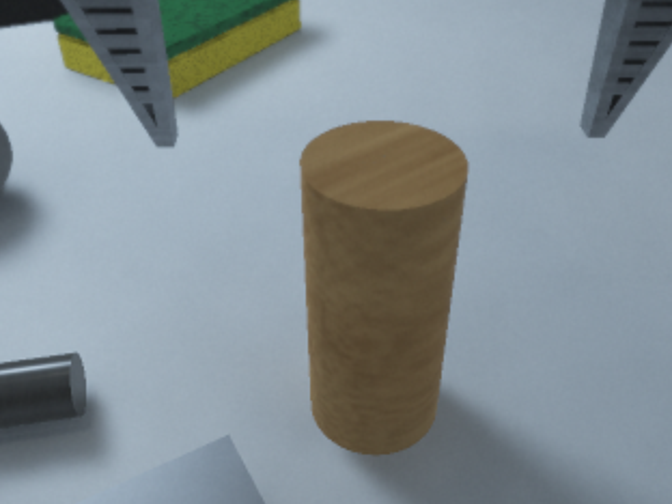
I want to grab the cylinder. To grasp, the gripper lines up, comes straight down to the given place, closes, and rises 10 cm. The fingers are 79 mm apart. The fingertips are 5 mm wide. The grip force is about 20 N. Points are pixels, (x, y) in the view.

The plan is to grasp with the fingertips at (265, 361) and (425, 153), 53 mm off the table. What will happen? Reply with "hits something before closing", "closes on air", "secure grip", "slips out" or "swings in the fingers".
secure grip
